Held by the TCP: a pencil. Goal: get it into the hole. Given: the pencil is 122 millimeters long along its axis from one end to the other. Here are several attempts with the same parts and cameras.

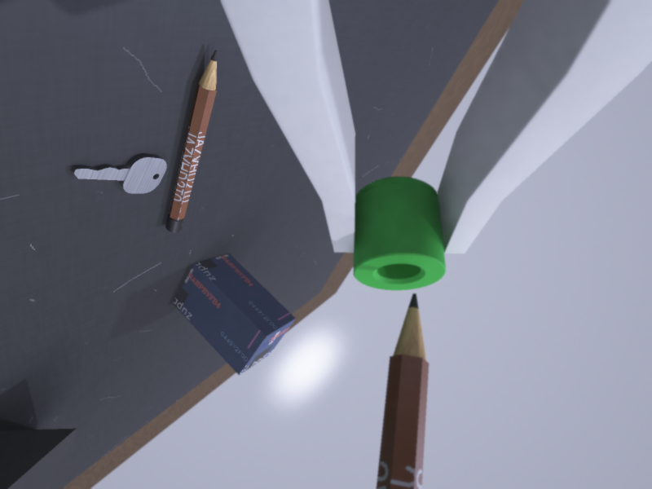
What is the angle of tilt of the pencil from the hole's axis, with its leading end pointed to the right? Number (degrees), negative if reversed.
+8
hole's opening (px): (398,274)
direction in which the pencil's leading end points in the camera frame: [0.18, -0.87, 0.46]

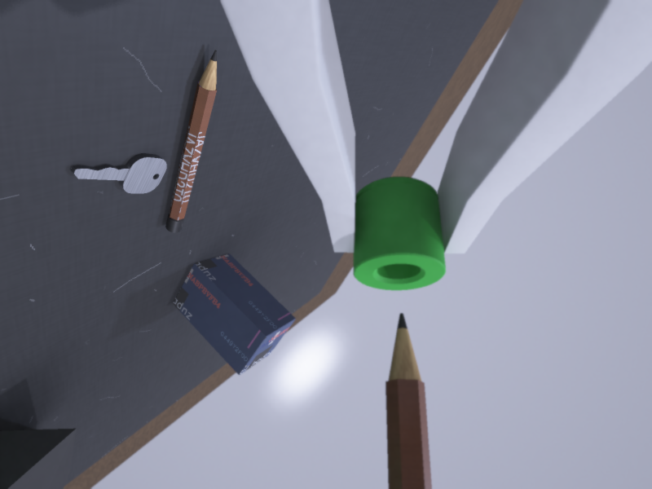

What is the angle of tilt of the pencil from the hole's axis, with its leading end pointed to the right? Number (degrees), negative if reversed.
0
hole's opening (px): (398,274)
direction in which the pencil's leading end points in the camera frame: [0.04, -0.89, 0.46]

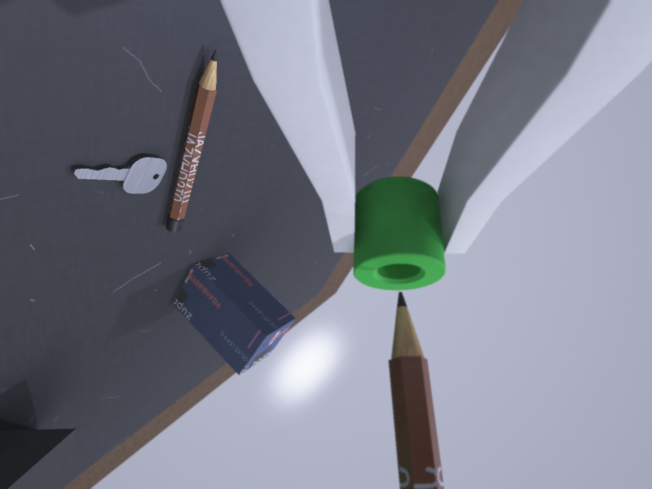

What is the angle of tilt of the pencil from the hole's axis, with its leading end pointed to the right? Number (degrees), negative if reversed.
-3
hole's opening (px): (398,274)
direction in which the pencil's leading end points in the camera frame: [-0.02, -0.89, 0.45]
